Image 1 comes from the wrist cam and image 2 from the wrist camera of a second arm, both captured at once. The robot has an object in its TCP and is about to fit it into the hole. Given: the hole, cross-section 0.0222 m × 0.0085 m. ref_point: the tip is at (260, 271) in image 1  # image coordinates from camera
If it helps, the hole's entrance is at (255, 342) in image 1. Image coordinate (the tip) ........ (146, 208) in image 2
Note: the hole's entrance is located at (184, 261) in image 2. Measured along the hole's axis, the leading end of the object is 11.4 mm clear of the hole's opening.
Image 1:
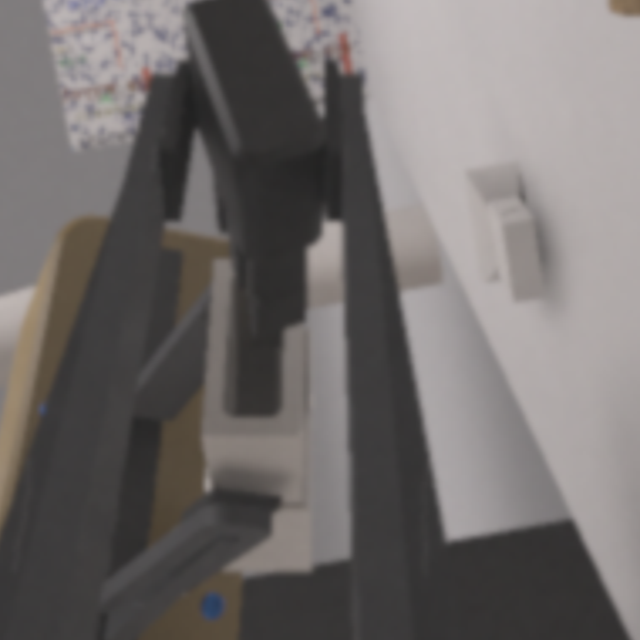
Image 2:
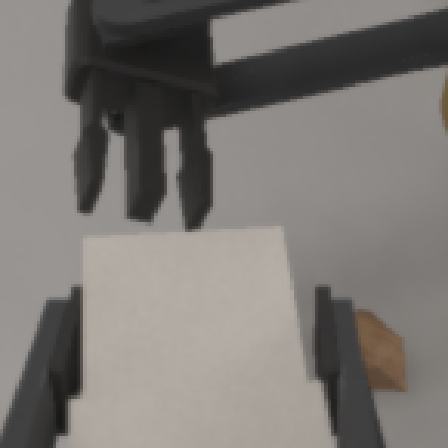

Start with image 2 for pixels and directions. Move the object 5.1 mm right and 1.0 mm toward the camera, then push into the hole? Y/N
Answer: No. Turn the object 19.8 degrees clockwise, as seen from its tail end. Then make that move, and push it straight in.
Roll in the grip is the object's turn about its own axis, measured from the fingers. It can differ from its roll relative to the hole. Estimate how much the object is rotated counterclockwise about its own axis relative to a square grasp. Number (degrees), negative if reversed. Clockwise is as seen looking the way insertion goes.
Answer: 19.8
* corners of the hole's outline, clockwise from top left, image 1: (230, 273), (285, 274), (282, 417), (221, 417)
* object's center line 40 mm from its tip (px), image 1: (252, 99)
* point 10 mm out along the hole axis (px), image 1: (252, 309)
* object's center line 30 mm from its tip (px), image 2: (141, 76)
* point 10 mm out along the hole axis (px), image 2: (180, 209)
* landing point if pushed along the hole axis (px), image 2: (149, 268)
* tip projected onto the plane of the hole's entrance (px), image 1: (263, 309)
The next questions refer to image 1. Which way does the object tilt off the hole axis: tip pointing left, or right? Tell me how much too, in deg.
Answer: left, 0.8 degrees
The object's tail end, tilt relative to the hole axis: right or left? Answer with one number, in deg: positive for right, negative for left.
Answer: 0.8
